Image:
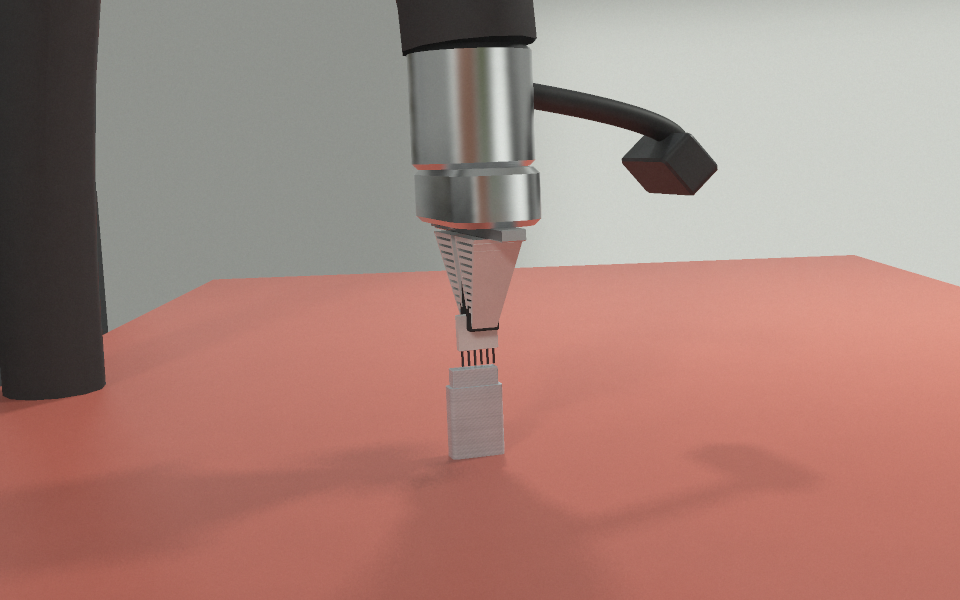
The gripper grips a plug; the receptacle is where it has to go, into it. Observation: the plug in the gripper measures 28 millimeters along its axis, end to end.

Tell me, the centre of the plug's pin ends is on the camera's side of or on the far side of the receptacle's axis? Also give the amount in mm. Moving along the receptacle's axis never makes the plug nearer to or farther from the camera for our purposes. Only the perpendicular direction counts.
Hard to tell from this view: probably between 0 mm and 13 mm to the far side. I'd look again from closer, or from another side.

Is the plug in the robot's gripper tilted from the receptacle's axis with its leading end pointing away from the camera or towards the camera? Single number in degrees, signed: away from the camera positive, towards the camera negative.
1

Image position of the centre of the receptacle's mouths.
(473, 367)

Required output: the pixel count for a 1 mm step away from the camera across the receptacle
0.3

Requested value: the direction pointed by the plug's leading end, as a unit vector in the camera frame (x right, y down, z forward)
[0.05, 0.99, 0.14]

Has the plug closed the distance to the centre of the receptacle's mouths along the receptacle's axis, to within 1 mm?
Yes

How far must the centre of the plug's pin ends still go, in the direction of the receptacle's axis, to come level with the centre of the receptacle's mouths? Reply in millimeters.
0 mm

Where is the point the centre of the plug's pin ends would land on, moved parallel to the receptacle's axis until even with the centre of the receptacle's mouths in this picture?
(478, 365)
